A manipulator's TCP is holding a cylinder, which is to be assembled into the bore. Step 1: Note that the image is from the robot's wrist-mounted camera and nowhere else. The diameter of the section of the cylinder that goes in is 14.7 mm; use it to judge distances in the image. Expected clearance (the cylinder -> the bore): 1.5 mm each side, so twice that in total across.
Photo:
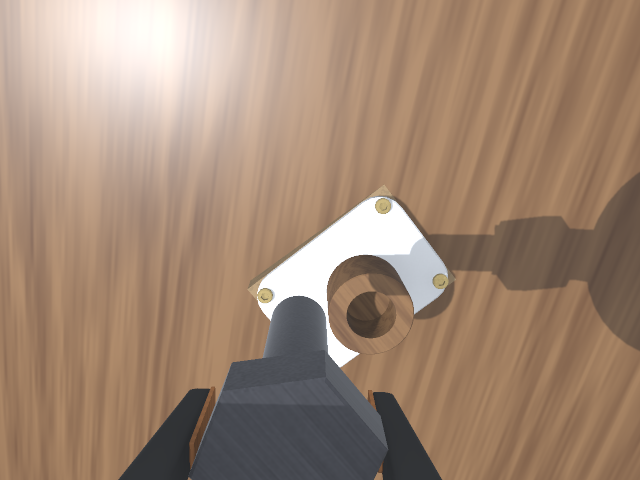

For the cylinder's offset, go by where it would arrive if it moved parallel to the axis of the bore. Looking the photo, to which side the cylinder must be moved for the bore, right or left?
Right

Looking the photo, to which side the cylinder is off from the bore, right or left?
Left

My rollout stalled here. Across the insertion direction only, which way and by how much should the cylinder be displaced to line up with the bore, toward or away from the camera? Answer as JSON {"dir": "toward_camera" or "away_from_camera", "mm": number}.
{"dir": "away_from_camera", "mm": 17.5}

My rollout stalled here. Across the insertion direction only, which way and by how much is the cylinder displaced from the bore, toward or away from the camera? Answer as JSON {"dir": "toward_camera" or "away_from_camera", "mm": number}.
{"dir": "toward_camera", "mm": 17.5}

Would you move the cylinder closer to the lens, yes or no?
No
